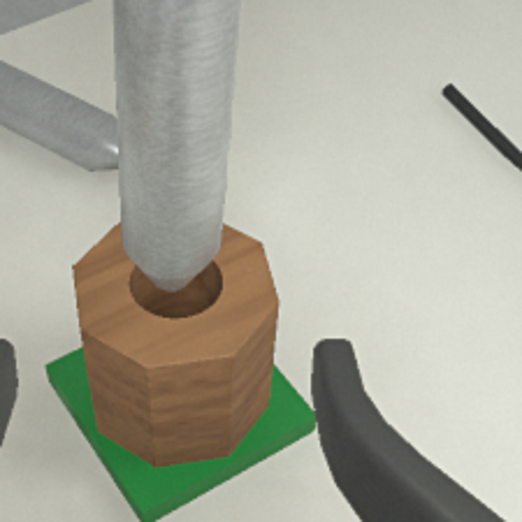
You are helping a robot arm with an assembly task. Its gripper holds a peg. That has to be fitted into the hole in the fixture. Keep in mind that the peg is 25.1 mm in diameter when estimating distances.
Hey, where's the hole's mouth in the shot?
(176, 282)
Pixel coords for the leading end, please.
(170, 276)
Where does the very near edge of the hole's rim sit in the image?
(177, 318)
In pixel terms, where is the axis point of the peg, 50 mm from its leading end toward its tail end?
(174, 128)
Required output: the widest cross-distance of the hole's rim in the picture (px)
94 px
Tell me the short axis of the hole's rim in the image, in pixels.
71 px
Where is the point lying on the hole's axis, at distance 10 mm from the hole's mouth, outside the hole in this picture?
(175, 258)
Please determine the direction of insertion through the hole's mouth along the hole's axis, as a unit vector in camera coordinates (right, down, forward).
[-0.01, 0.59, 0.81]
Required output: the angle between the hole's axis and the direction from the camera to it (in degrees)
41°
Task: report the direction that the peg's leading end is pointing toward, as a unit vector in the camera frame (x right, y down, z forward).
[-0.05, 0.57, 0.82]
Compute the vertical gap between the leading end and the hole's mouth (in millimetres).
18 mm
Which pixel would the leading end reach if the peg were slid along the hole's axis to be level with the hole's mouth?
(172, 318)
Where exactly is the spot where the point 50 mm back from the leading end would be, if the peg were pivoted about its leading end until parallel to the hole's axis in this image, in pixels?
(164, 125)
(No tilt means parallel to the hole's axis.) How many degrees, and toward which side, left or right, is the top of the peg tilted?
3 degrees, right
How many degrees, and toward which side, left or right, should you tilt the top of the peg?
3 degrees, left
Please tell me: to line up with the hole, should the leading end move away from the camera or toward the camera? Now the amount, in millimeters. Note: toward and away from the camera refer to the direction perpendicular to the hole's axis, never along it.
away, 14 mm
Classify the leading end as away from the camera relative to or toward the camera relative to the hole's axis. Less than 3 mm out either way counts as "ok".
toward
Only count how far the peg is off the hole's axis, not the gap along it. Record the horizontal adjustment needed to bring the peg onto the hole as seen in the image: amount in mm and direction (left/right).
1 mm right
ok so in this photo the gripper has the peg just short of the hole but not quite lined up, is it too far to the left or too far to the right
too far to the left
